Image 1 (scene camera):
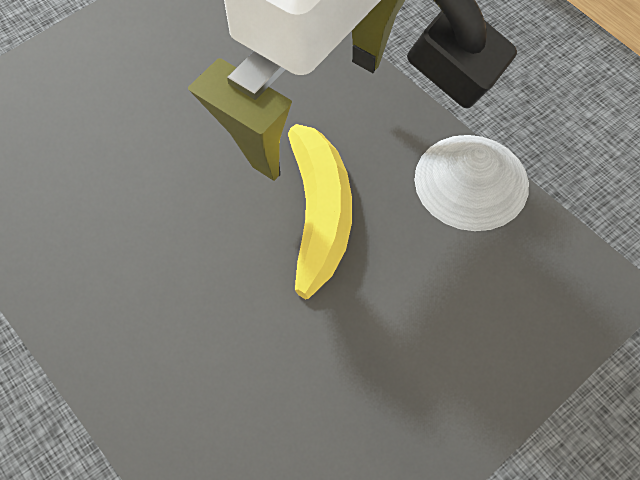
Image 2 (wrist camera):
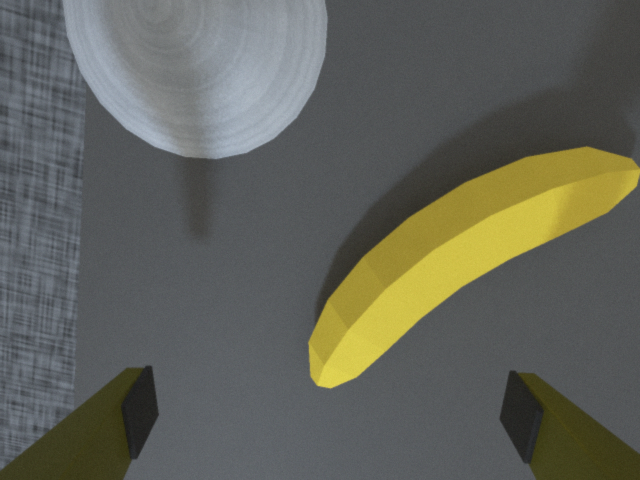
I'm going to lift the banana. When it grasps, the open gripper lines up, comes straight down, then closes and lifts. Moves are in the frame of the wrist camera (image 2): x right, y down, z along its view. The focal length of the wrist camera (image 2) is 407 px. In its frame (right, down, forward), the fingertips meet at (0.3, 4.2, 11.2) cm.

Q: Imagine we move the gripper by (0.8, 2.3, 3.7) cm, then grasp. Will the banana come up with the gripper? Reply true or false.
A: false

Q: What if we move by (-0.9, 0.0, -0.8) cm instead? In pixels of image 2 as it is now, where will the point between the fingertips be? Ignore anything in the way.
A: (295, 403)

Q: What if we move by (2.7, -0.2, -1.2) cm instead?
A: (442, 400)
